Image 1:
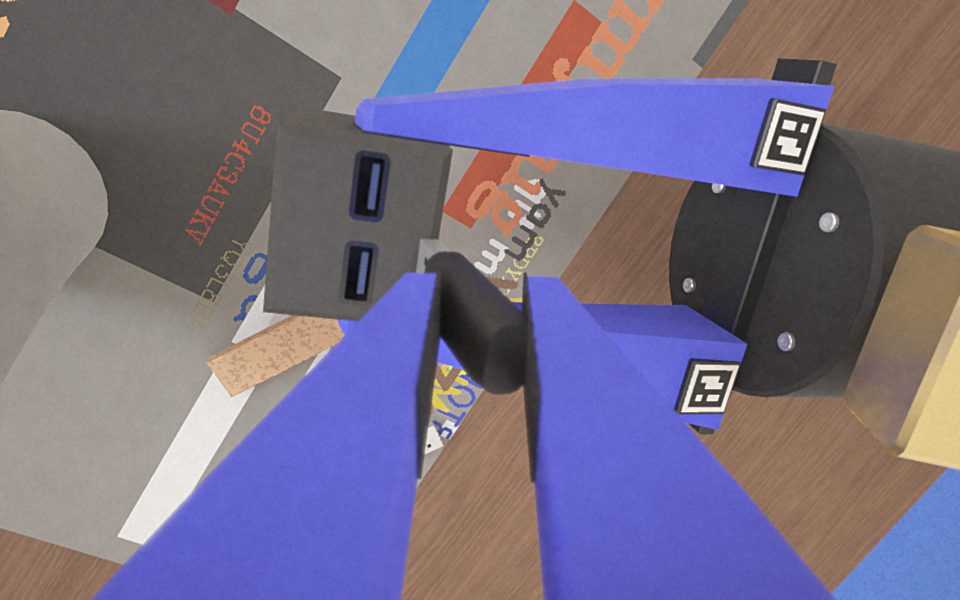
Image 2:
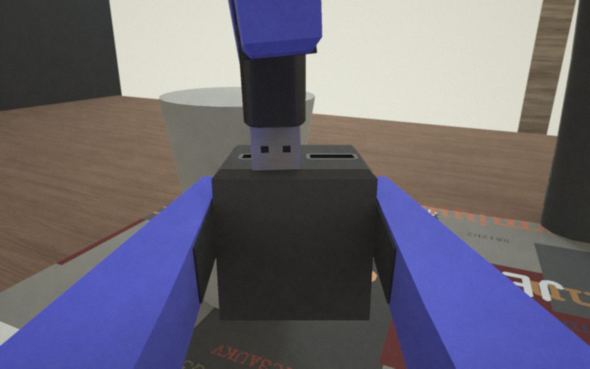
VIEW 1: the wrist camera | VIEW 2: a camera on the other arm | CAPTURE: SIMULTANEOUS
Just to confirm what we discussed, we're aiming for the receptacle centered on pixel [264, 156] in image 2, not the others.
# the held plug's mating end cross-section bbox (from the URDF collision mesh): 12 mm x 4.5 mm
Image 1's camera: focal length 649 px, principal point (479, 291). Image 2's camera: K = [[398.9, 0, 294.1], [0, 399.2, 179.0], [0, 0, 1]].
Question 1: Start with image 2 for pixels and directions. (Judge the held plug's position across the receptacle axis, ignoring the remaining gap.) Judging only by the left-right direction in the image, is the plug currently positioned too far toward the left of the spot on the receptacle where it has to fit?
No

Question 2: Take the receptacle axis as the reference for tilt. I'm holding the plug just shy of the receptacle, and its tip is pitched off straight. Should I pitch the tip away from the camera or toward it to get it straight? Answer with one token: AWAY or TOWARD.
TOWARD

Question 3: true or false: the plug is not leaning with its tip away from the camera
false

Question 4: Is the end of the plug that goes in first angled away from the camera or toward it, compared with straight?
away

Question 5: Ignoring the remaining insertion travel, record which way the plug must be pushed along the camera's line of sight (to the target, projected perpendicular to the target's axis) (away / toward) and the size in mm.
Away, 15 mm

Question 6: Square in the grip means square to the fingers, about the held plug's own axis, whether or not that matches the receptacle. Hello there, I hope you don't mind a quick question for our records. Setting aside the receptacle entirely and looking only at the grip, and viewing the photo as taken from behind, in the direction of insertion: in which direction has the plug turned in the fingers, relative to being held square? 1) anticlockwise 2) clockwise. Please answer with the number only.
2
